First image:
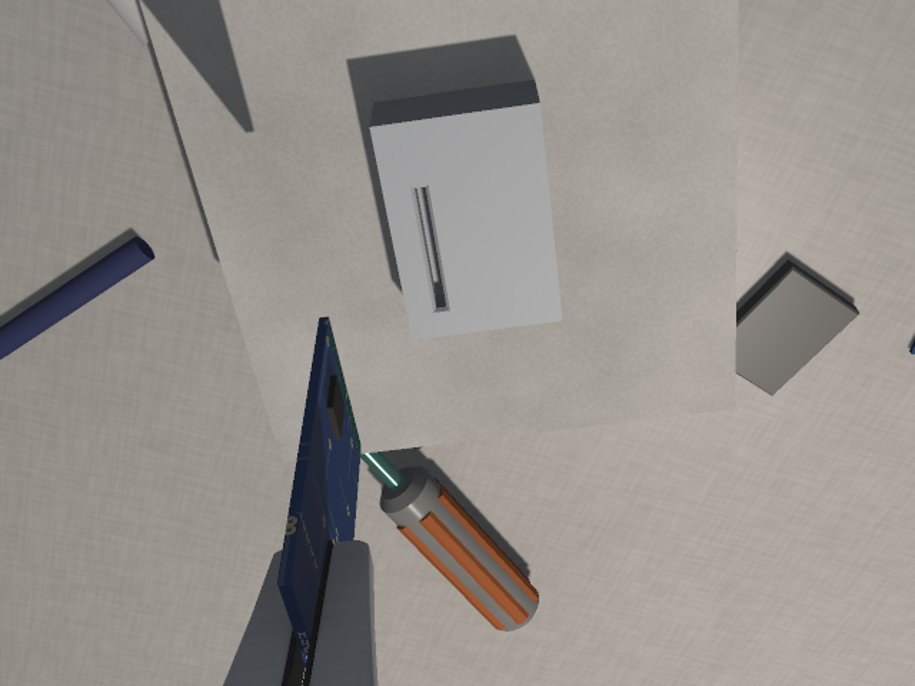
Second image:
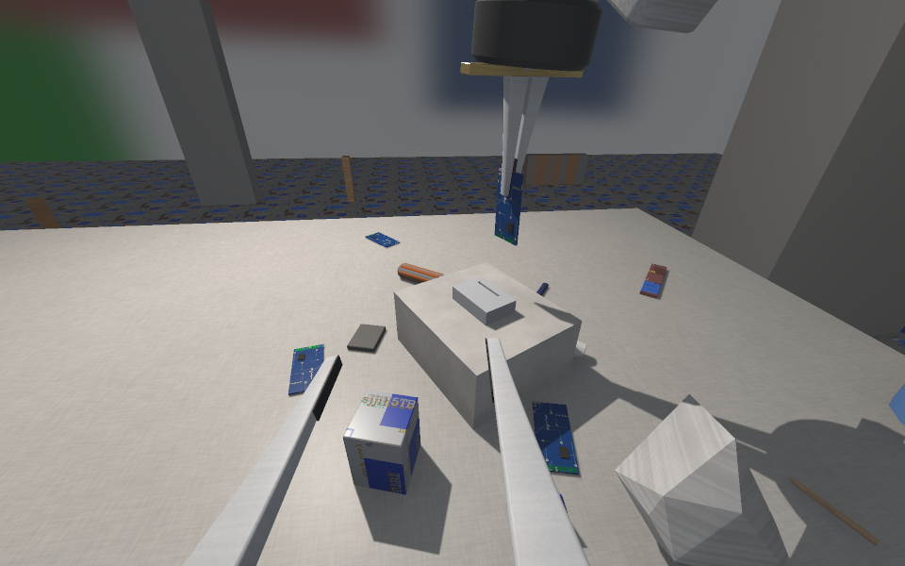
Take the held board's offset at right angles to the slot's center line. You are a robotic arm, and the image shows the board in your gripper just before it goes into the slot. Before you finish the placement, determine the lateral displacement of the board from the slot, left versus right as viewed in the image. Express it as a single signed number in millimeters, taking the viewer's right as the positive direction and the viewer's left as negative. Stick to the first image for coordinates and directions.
-14.7 mm
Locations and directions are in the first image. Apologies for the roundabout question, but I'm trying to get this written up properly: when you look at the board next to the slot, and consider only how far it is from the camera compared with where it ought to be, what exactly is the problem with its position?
It's too far from the camera
